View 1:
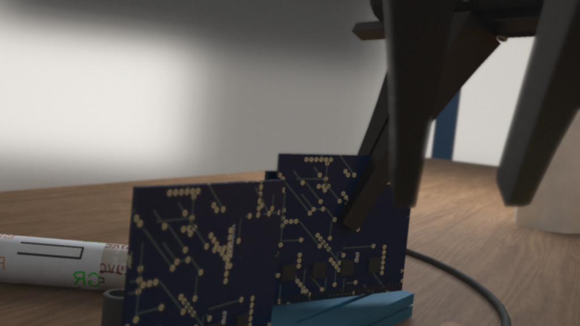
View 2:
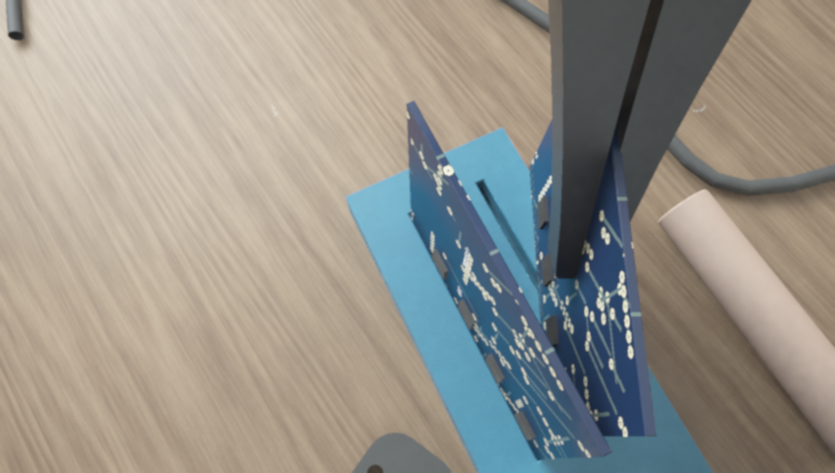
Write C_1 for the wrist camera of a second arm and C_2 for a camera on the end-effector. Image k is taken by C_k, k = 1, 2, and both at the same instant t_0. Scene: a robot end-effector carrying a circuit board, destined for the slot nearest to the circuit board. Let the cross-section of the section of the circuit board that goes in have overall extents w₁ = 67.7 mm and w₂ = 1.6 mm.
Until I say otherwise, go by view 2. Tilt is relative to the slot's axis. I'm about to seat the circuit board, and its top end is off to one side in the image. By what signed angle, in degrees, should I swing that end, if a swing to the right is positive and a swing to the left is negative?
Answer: -1.7°
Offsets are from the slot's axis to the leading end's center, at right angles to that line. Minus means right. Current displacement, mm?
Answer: 1.2 mm
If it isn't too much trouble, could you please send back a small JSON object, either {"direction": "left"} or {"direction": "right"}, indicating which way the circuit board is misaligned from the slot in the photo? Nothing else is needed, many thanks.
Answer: {"direction": "left"}
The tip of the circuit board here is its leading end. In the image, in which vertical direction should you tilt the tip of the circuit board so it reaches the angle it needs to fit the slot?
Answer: Down
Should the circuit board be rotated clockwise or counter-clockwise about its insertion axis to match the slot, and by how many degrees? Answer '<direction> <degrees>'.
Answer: counter-clockwise 25.4
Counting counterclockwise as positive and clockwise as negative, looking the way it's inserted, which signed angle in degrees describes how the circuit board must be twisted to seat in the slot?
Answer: 25.4°
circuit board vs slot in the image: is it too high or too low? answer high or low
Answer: low
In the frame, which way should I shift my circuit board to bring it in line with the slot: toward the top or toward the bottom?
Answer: top
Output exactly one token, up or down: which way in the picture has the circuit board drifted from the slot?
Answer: down
